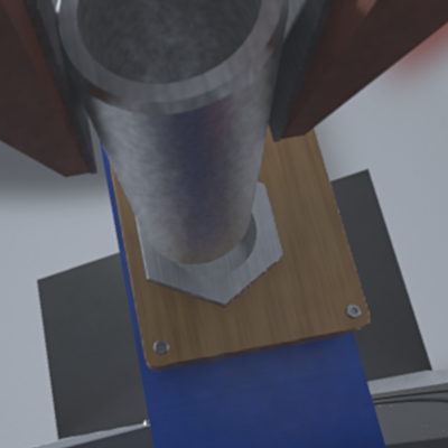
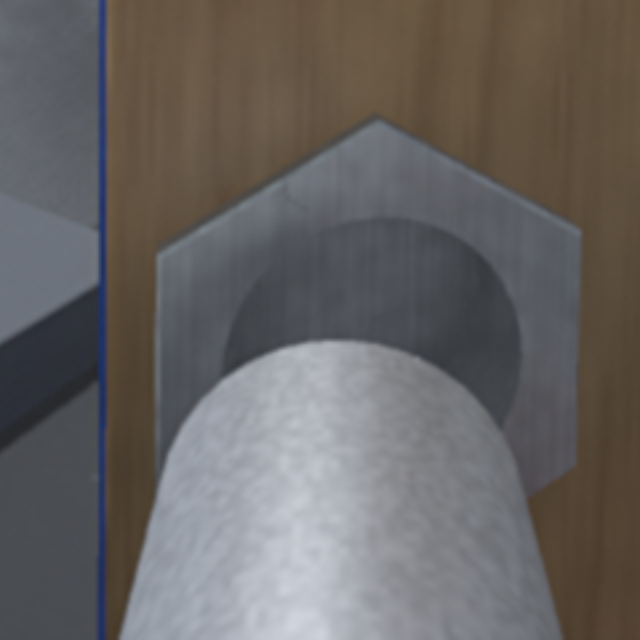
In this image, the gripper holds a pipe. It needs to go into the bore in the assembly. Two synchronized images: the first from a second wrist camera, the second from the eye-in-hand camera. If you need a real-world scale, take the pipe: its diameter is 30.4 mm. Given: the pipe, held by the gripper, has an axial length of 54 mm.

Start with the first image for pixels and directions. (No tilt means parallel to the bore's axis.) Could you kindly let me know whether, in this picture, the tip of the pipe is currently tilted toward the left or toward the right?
The tip is tilted toward the right.

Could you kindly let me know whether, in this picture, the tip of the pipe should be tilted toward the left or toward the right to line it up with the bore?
The tip should be tilted toward the left.

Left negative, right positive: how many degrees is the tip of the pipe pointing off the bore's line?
8°

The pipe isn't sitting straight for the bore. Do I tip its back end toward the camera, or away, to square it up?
Away

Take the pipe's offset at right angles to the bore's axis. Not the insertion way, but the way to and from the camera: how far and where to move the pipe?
3.9 mm farther from the camera

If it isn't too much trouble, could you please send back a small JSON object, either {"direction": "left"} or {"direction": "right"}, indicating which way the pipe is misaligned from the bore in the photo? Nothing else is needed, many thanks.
{"direction": "left"}

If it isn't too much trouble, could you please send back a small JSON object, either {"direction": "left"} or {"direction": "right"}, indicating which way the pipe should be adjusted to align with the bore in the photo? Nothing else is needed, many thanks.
{"direction": "right"}
